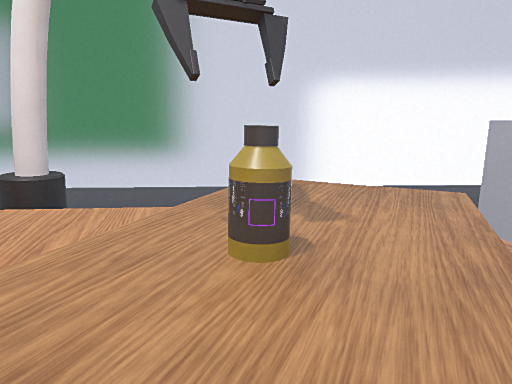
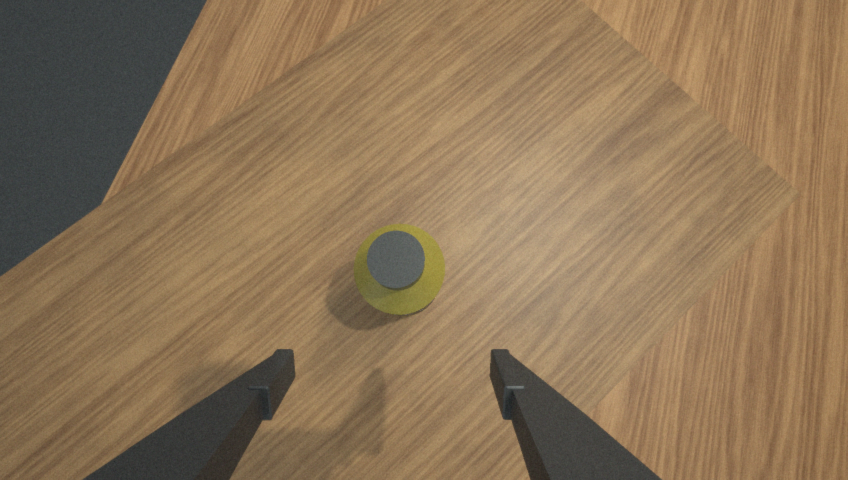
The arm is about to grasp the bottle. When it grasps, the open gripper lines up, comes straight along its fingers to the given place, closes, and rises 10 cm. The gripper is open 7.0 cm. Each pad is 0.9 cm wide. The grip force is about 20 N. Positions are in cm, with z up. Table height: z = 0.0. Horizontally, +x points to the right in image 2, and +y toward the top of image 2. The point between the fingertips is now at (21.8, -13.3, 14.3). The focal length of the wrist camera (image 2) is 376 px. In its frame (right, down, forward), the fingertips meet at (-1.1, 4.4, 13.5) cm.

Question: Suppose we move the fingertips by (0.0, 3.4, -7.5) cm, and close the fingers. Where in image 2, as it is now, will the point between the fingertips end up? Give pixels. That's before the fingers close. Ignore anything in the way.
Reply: (402, 287)

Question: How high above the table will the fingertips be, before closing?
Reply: 6.8 cm

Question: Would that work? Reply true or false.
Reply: true

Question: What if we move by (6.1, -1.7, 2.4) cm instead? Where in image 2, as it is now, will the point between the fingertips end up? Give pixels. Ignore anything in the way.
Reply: (595, 434)

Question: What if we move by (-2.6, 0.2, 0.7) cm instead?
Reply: (314, 359)

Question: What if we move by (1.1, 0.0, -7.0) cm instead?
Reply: (421, 349)

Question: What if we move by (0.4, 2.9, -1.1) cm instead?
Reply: (406, 284)
